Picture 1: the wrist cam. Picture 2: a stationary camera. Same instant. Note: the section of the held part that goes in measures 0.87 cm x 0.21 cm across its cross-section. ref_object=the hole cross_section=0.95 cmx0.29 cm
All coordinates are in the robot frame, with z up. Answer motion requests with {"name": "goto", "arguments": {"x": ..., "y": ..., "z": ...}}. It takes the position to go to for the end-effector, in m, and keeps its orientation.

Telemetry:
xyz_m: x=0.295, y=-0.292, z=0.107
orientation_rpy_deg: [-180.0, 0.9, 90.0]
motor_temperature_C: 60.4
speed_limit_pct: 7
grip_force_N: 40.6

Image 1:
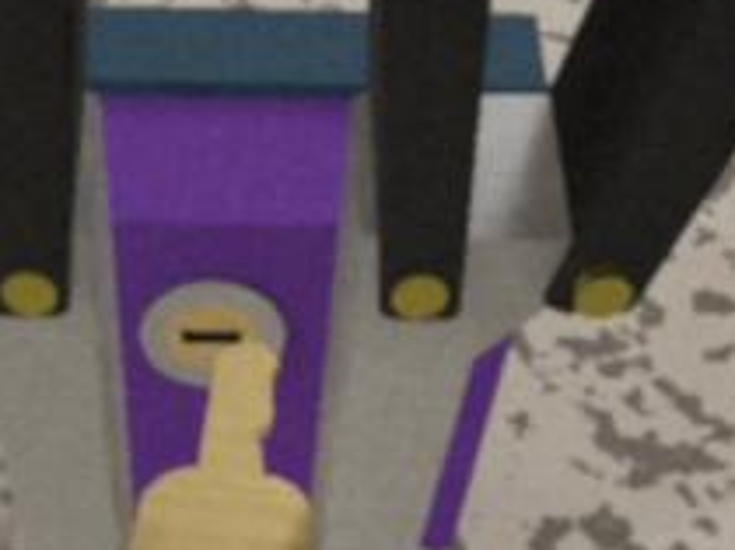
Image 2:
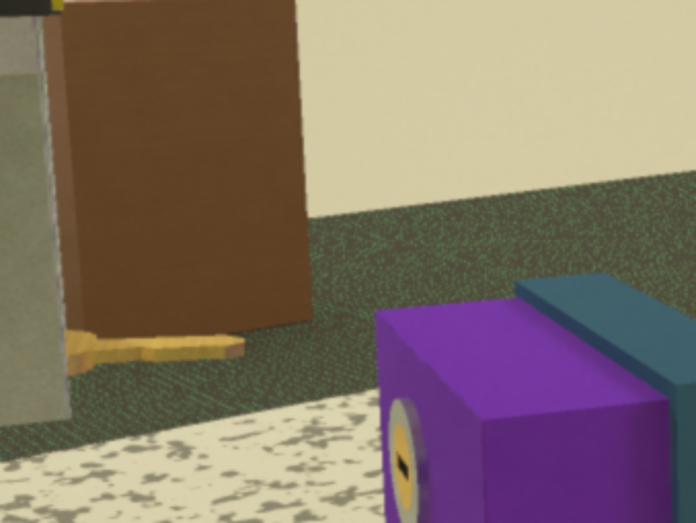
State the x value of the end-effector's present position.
0.295
